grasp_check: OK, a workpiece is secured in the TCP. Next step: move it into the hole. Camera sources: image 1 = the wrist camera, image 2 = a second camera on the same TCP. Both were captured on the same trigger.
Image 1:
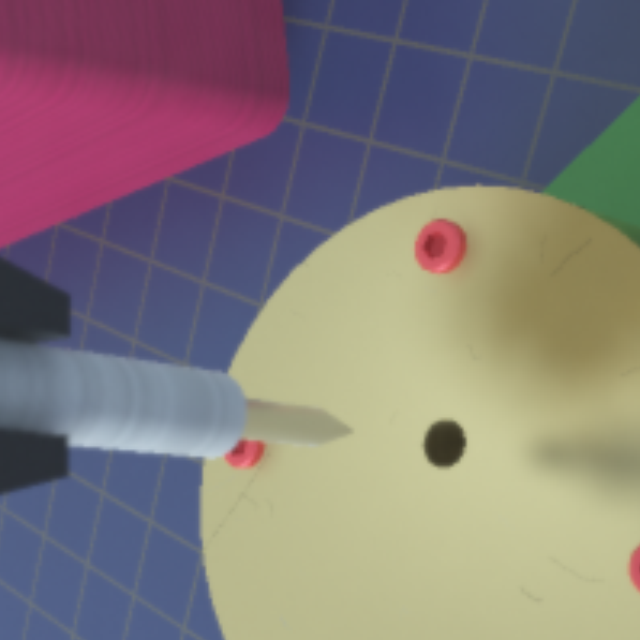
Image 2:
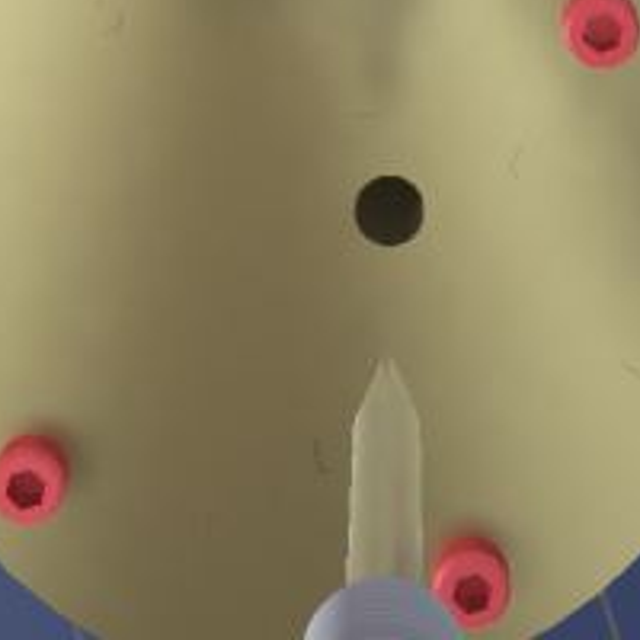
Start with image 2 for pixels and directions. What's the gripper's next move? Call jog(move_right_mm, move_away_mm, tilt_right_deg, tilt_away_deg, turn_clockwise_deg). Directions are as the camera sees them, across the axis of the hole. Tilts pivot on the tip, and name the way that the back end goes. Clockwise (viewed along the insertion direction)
jog(0.0, 0.2, 0, 0, 0)
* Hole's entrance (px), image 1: (444, 443)
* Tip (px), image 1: (351, 431)
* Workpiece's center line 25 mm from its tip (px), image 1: (214, 414)
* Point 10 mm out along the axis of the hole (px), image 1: (399, 438)
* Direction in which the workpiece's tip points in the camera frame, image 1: [0.72, 0.01, 0.69]
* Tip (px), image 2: (387, 359)
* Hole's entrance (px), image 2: (389, 210)
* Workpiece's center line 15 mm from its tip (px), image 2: (385, 518)
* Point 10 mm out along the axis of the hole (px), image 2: (388, 280)
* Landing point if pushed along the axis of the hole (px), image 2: (389, 208)
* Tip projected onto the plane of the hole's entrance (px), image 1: (443, 442)
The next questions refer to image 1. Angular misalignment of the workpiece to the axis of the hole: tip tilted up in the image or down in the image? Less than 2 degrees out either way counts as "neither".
neither
